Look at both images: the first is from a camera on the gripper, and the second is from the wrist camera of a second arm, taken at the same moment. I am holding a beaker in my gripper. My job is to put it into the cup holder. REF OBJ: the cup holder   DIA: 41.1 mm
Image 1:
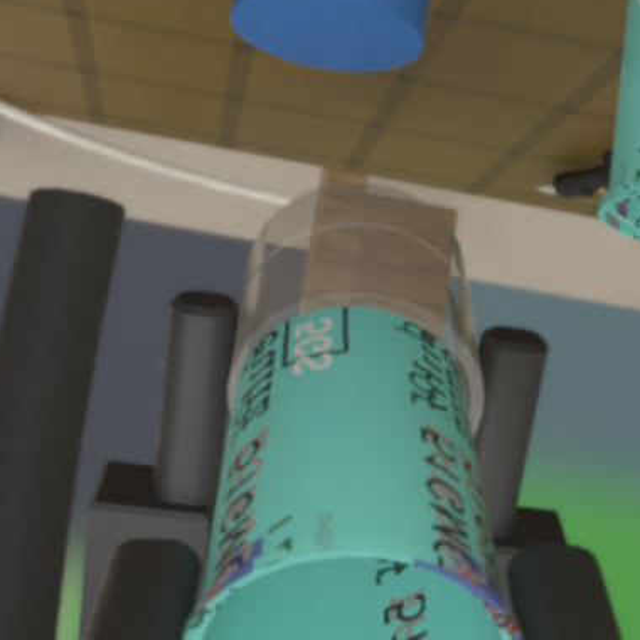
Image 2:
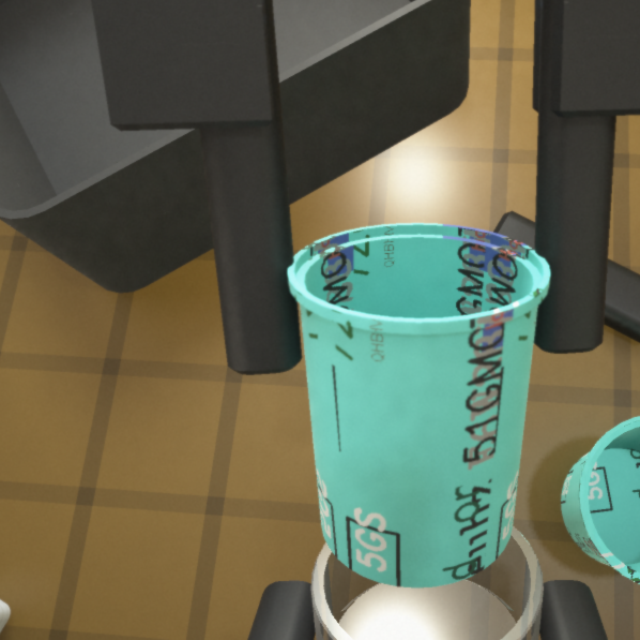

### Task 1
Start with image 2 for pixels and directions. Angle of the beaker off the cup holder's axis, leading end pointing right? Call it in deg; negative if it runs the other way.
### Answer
-1
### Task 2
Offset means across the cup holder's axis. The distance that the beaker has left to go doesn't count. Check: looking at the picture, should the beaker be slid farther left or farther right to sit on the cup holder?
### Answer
Farther right
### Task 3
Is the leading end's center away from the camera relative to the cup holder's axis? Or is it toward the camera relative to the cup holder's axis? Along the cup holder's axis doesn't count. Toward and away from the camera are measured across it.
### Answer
Away
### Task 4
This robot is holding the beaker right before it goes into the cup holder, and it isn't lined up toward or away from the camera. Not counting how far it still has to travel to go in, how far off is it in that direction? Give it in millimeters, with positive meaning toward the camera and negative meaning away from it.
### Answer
-7.0 mm
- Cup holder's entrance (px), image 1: [355, 401]
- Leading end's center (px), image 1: [349, 402]
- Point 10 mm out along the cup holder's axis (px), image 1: [355, 439]
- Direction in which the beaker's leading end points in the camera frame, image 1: [0.00, -0.43, 0.90]
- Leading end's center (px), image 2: [417, 513]
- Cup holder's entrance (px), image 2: [427, 572]
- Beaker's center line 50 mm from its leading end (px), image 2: [419, 286]
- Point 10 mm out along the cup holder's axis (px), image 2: [426, 533]
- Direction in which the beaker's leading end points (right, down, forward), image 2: [-0.01, 0.90, 0.44]
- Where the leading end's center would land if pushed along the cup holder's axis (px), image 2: [417, 546]
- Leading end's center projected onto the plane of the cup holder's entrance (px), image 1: [349, 369]
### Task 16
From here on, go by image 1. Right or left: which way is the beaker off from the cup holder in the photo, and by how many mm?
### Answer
Left, 1.1 mm
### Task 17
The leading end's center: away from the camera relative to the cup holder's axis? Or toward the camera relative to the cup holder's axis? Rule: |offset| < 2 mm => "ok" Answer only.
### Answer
Toward
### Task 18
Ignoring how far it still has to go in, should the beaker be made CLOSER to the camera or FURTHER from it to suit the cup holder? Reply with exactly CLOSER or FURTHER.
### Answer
FURTHER
